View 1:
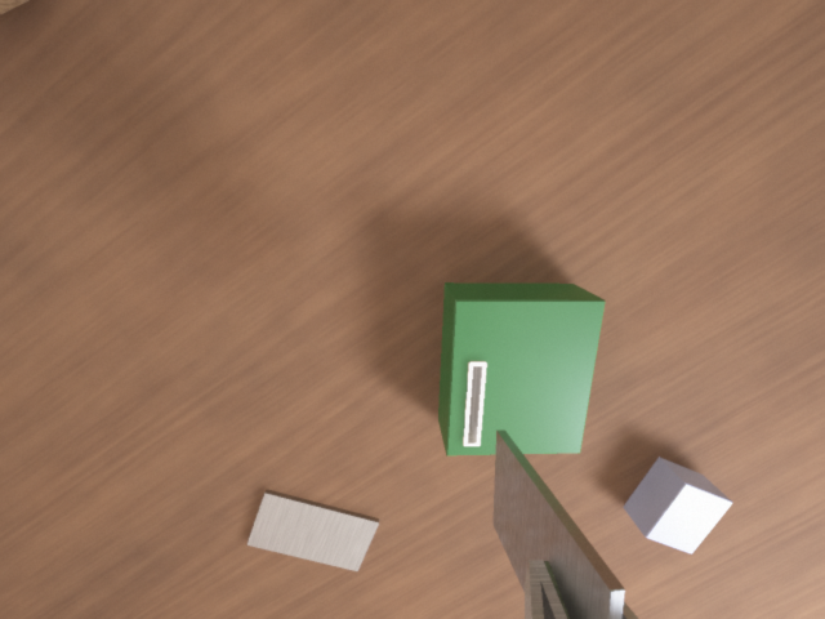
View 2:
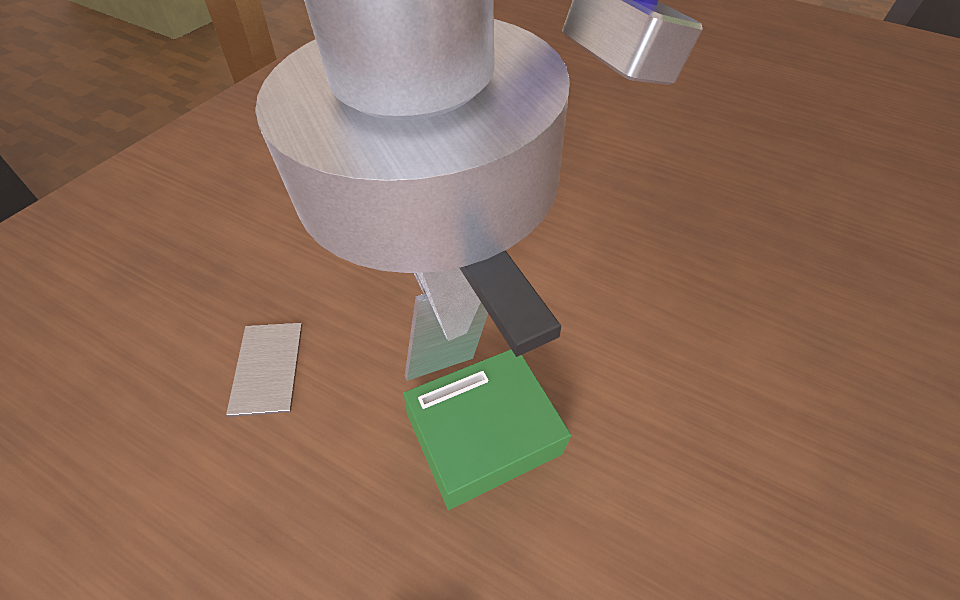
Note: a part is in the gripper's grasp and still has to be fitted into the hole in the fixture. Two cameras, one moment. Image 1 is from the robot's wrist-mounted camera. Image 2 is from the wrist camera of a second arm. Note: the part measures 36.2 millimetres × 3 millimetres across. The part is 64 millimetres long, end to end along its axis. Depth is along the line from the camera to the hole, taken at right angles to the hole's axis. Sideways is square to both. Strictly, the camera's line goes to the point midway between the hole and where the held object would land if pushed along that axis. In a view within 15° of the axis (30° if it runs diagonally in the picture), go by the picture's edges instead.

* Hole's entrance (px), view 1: [474, 405]
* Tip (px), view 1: [498, 477]
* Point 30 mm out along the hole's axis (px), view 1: [493, 450]
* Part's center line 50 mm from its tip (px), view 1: [572, 606]
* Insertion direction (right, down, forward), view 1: [-0.05, -0.28, 0.96]
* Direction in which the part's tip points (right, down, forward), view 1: [-0.11, -0.16, 0.98]
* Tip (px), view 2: [439, 367]
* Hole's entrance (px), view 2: [453, 388]
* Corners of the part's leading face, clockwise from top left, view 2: [404, 375], [470, 354], [472, 358], [406, 381]
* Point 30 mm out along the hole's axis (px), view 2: [454, 361]
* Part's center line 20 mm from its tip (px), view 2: [444, 345]
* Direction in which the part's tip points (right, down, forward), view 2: [-0.19, 0.60, 0.77]
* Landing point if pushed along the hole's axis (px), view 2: [440, 397]
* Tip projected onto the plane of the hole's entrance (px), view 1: [477, 423]

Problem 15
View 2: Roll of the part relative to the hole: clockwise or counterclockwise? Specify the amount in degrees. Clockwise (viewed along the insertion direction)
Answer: 0°

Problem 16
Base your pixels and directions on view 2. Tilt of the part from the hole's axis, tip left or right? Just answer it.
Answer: Left

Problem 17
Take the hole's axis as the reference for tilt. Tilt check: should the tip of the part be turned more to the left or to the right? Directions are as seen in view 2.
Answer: right

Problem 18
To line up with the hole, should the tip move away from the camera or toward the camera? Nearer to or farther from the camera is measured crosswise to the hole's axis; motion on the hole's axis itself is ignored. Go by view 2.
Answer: Away

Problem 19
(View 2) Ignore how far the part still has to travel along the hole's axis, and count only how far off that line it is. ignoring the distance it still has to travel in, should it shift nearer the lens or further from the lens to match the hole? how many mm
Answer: further from the lens, 5 mm

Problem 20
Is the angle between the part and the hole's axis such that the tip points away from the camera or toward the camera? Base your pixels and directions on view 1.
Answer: Away

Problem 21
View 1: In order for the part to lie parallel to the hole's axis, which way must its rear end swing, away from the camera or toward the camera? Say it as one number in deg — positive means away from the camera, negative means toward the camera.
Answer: +5
